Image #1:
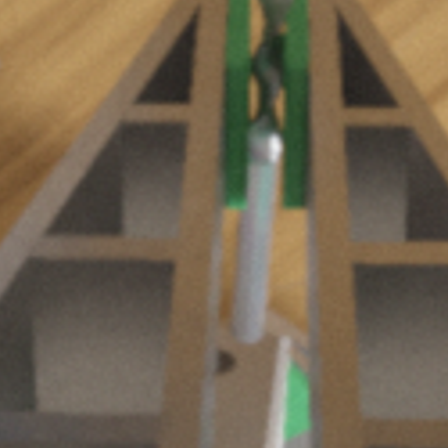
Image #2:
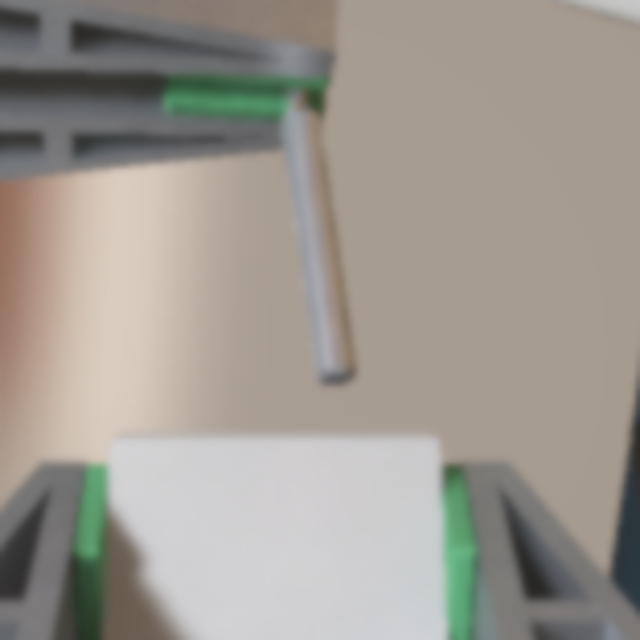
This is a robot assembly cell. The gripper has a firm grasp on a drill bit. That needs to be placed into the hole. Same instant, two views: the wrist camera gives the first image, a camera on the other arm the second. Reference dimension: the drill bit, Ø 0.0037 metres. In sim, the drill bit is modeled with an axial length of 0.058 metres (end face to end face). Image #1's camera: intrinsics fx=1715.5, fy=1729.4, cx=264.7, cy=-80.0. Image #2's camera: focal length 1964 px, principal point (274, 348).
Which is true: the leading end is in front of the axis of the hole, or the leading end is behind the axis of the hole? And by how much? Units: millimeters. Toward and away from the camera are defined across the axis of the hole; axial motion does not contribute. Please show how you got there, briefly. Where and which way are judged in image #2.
Image #2: leading end at (336, 379), hole at (359, 460)
Image #1: leading end at (246, 332), hole at (218, 361)
Let g be the gap along the axis, d the offset away from image #2's camera, and s the offset to the right in image #2
s ≈ -1.9 mm
In image #2 it looks 7.0 mm out along the axis: 0.93 g - 0.36 d = 7.0
In image #1 it looks 2.9 mm across the axis (right is positive): -0.99 d + 0.13 s = 2.9
Solving: g = 6.3 mm, d = -3.2 mm
=> 3.2 mm in front

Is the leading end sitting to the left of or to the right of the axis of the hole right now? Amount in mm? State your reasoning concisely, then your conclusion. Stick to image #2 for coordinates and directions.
Leading end at (336, 379), hole at (359, 460)
Gap along the axis ≈ 6.3 mm
Pushed straight in, it lands at (337, 447)
Its miss has a component of 21.6 px to the left
Scale that way ≈ 11.58 px/mm
Offset = 21.6 / 11.58 = 1.9 mm
=> 1.9 mm left

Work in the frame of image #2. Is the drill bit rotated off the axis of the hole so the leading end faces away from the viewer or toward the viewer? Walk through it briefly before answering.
Leading end at (336, 379)
20 mm back along its center line: (307, 176)
If it were straight, that would be at (333, 178)
The difference has a component of 3.3 px toward the viewer
At about 5.38 px/mm, that's 3.3 / 5.38 = 0.6 mm
Its rear end leans asin(0.6 / 20) = 2° that way, so its leading end points away from the viewer
=> Away

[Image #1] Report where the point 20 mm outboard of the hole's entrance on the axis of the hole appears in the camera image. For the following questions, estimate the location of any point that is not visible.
(225, 216)

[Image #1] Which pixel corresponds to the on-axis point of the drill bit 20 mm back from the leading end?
(257, 197)

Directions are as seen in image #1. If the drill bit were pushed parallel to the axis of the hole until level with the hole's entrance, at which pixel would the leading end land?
(243, 376)
